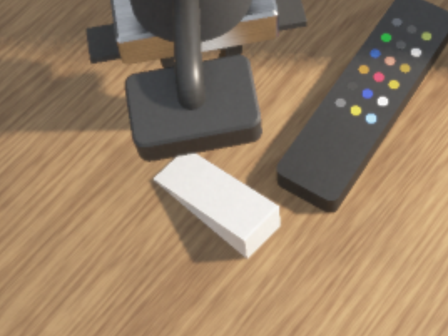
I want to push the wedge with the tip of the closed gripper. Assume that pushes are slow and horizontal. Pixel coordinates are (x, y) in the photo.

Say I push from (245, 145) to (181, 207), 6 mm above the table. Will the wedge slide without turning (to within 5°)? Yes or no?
No
